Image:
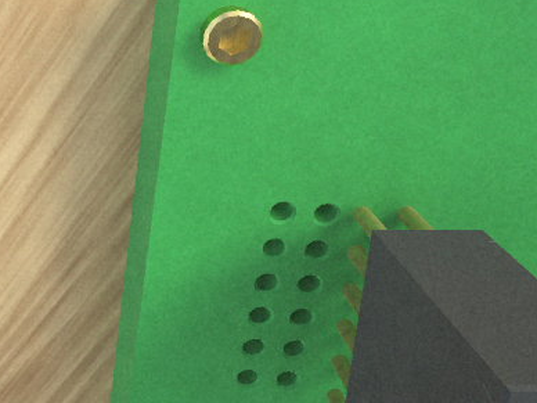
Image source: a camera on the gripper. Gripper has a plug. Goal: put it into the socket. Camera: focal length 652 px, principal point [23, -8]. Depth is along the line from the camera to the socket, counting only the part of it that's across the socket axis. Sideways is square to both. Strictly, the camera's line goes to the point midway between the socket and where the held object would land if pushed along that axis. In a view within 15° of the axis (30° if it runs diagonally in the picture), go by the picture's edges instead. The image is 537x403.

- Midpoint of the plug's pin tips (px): [368, 308]
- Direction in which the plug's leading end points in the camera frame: [0.00, -0.25, 0.97]
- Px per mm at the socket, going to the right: 8.4
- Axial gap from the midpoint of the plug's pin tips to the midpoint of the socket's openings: 1.3 mm
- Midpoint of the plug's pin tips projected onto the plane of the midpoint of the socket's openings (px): [363, 299]
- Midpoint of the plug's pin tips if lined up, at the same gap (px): [289, 310]

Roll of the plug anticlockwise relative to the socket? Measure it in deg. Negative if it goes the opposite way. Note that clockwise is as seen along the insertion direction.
2

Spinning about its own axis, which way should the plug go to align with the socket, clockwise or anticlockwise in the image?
It should go clockwise.

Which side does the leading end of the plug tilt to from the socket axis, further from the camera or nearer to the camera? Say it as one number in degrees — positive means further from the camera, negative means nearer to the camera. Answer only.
4

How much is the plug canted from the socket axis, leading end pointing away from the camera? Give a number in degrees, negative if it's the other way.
4

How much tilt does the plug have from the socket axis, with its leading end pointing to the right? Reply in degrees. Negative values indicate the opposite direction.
-3

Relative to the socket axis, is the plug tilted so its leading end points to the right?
No
